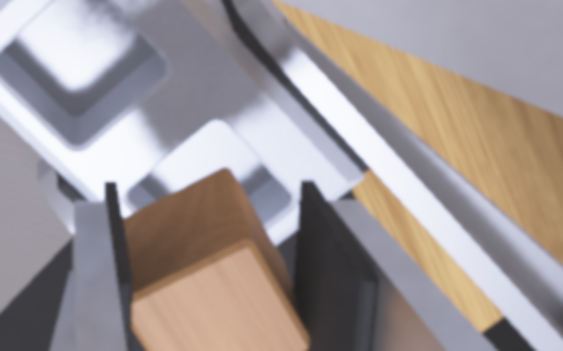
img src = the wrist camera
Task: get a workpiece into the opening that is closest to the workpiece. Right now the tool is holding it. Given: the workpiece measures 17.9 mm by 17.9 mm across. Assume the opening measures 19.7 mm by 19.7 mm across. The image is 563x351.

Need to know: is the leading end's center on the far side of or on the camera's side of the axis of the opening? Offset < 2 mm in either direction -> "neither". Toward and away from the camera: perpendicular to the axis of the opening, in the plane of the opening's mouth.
Camera's side
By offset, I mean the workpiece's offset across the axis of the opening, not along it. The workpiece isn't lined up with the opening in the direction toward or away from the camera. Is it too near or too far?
Too near
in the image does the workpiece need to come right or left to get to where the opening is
right
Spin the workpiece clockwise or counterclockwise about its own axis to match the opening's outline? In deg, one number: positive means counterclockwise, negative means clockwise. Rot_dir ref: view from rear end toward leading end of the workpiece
13
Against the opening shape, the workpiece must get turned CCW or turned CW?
CCW
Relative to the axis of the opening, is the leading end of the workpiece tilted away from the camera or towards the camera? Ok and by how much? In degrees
0°
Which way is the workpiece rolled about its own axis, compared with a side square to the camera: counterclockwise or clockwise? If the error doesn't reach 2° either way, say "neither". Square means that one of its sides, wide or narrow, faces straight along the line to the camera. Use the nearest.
Counterclockwise
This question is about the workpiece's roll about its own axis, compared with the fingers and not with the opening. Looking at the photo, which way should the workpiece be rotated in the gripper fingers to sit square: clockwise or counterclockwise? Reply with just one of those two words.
clockwise
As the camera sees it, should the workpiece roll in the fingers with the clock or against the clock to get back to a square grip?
with the clock
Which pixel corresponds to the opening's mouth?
[210, 199]
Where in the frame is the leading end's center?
[198, 242]
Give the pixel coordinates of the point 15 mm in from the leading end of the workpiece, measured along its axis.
[210, 301]
